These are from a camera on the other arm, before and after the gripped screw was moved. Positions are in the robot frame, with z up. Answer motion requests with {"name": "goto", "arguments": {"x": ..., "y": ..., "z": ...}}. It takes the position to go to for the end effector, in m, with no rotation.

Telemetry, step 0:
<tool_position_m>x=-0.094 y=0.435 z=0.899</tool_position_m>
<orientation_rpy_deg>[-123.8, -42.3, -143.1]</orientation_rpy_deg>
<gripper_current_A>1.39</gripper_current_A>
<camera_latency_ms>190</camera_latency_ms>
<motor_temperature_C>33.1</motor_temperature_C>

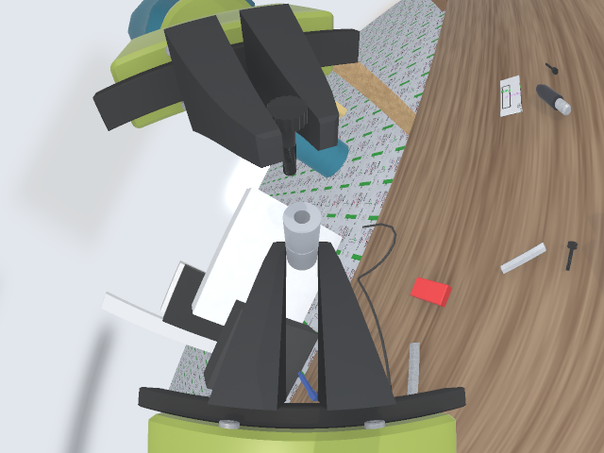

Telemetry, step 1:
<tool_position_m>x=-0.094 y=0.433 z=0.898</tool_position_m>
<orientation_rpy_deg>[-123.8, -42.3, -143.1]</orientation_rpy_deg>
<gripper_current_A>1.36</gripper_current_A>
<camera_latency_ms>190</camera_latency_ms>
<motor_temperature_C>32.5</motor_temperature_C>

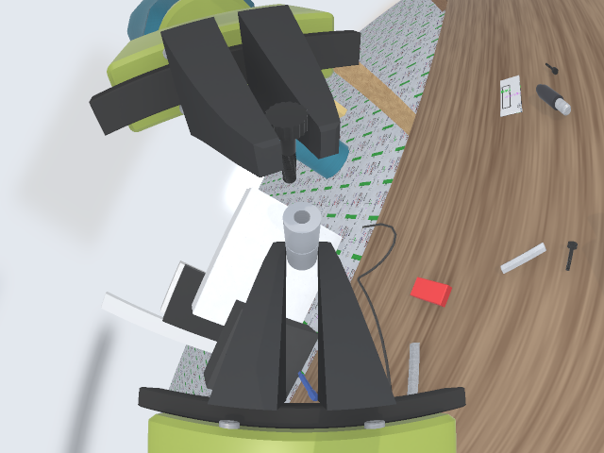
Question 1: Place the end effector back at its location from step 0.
{"name": "goto", "arguments": {"x": -0.094, "y": 0.435, "z": 0.899}}
